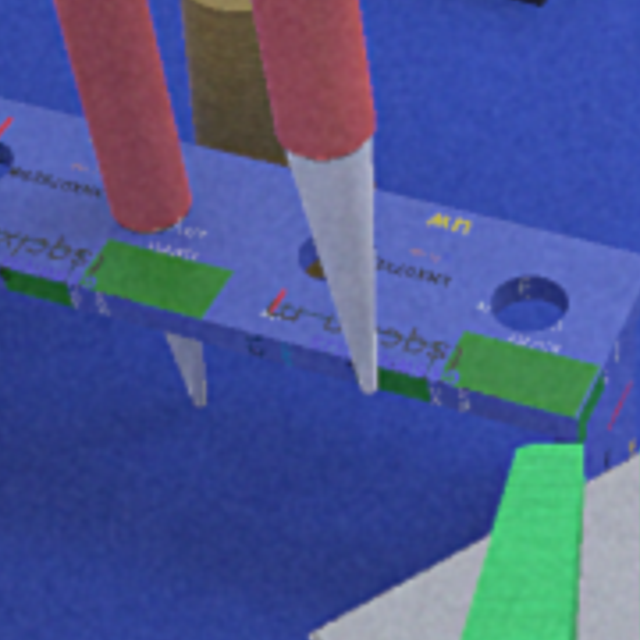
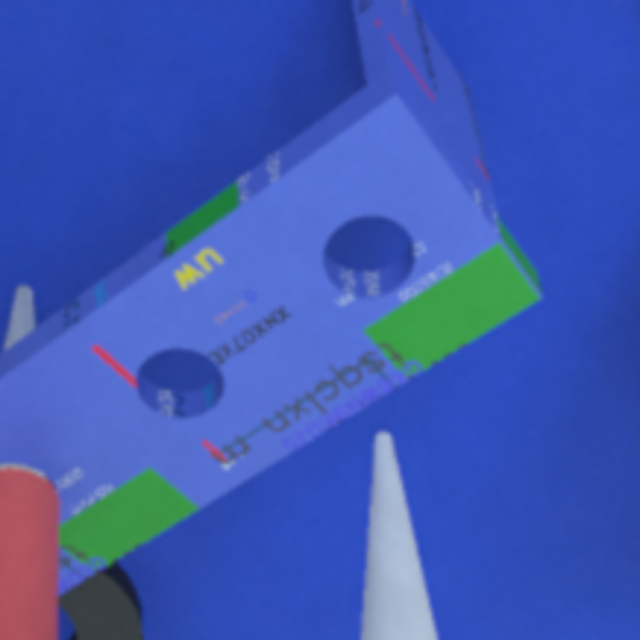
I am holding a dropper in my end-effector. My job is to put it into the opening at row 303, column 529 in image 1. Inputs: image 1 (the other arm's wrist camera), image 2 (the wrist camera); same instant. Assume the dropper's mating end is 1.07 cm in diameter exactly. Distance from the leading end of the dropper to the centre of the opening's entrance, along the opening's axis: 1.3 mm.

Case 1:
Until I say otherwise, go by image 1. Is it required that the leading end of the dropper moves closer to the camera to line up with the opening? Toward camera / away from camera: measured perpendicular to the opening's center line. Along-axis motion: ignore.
No

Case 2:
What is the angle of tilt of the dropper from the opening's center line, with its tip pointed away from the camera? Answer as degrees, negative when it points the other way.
-3

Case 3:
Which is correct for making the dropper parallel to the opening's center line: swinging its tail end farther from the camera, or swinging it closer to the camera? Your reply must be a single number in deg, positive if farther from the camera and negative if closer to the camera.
-3

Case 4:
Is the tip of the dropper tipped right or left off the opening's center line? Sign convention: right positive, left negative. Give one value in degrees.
1
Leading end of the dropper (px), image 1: [369, 387]
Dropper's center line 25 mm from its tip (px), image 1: [346, 247]
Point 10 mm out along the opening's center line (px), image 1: [526, 252]
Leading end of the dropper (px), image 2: [383, 438]
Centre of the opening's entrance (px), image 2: [369, 257]
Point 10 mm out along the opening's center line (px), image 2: [377, 312]
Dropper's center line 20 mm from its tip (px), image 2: [391, 546]
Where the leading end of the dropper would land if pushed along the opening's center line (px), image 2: [382, 432]
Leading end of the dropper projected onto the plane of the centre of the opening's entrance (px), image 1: [370, 393]

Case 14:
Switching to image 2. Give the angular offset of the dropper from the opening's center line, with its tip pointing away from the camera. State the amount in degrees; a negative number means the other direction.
1
